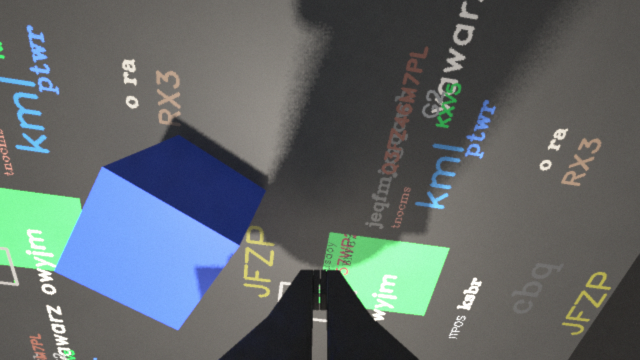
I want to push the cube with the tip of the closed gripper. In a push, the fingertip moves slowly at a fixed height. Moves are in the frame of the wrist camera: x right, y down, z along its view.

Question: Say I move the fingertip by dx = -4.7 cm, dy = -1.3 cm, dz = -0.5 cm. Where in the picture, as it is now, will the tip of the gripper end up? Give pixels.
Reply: (204, 248)

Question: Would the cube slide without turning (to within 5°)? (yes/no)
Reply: yes

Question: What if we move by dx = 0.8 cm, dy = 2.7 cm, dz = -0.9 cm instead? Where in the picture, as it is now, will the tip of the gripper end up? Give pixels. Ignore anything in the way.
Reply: (340, 354)

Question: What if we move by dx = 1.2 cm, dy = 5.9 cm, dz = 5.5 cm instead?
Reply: (338, 340)

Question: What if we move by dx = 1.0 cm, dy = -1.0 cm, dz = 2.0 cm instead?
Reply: (339, 242)

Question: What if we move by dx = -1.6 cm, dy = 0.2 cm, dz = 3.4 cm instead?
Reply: (290, 259)
